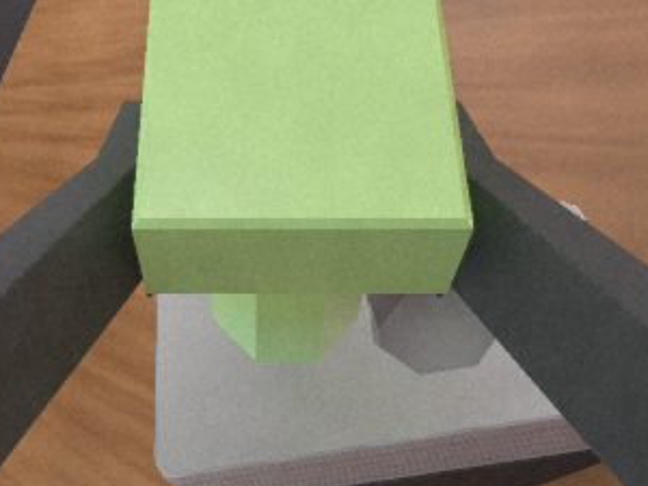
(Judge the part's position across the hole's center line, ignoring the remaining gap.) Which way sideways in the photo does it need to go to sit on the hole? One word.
right
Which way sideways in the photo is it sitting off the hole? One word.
left
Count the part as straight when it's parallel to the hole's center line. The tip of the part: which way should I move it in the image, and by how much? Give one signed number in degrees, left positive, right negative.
-11.7°
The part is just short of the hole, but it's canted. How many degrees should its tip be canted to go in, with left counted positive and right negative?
-11.7°
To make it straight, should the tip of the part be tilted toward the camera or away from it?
The tip should be tilted 9.8° toward the camera.
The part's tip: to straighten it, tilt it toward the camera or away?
Toward, by 9.8°.
